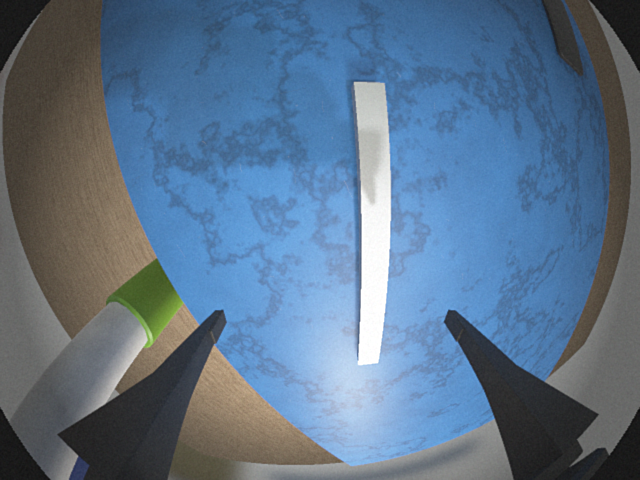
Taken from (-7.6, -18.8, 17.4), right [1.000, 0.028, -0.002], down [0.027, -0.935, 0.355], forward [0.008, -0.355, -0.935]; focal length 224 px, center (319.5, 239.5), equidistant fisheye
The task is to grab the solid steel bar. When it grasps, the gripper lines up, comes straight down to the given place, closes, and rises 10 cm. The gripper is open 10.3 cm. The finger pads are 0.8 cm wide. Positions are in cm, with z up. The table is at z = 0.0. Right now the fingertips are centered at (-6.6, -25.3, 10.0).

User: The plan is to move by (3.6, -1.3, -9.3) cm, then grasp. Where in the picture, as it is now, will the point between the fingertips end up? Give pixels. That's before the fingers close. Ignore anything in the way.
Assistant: (372, 258)

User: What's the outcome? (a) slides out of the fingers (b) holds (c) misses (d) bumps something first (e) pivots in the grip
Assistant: b
